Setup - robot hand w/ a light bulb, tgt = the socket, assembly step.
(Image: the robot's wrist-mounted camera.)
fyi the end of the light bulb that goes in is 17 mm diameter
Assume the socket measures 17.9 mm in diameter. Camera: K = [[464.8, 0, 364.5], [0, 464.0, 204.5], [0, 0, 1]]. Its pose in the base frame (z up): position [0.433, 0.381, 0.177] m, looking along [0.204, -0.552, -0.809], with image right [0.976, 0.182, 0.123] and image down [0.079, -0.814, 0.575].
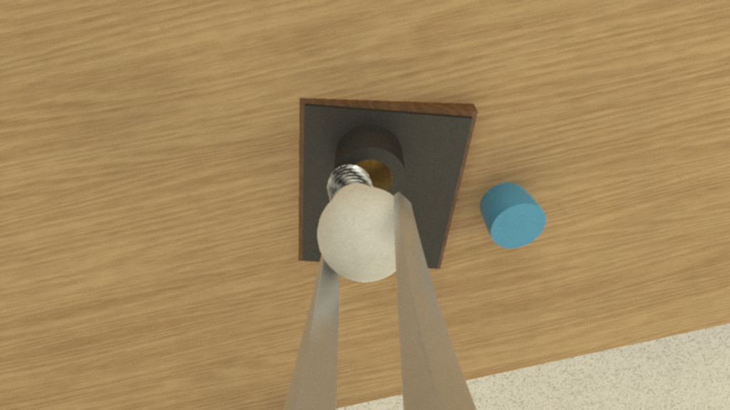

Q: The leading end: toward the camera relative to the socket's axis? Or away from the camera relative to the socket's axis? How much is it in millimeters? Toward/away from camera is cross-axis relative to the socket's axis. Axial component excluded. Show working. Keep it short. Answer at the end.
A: Leading end at (348, 183), socket at (369, 179)
Gap along the axis ≈ 2.8 mm
Pushed straight in, it lands at (348, 179)
Its miss has a component of 0.3 px toward the camera
Scale that way ≈ 2.19 px/mm
Offset = 0.3 / 2.19 = 0.1 mm
Final answer: 0.1 mm toward
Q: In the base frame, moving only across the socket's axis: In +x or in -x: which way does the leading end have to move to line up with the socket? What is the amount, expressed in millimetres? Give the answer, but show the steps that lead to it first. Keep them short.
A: Move right ≈ 8.3 mm, along [0.98, 0.17, 0.12]
Move away from the camera ≈ 0.1 mm, along [0.17, -0.99, 0.01]
x: 8.3 × 0.98 + 0.1 × 0.17 = 8.2 mm
Final answer: 8.2 mm +x
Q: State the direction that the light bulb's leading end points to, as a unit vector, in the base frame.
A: [-0.04, -0.11, -0.99]
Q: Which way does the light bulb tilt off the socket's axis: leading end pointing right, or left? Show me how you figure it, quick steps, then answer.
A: Leading end at (348, 183)
50 mm back along its center line: (373, 260)
If it were straight, that would be at (344, 273)
The difference has a component of 29.3 px right
At about 3.41 px/mm, that's 29.3 / 3.41 = 8.6 mm
Its back end leans asin(8.6 / 50) = 10° that way, so its leading end points left
Final answer: left
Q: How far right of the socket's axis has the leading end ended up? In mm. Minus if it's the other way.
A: -8.3
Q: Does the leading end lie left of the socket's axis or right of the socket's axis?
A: left
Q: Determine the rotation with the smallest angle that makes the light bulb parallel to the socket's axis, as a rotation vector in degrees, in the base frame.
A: [7, -9, 1]
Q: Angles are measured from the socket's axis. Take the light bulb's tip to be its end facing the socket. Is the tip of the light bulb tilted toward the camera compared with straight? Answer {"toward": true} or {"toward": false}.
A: {"toward": false}
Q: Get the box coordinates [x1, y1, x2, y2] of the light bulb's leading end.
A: [328, 165, 367, 200]
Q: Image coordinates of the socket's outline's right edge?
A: (392, 179)
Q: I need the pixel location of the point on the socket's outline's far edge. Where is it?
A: (369, 198)
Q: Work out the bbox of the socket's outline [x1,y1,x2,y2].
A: [346, 159, 392, 198]
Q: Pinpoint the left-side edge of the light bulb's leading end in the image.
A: (328, 184)
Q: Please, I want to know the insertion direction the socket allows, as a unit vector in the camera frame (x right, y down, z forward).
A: [-0.01, -0.57, 0.82]
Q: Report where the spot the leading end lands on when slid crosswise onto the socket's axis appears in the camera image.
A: (369, 183)
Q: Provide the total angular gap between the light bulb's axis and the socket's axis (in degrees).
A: 11
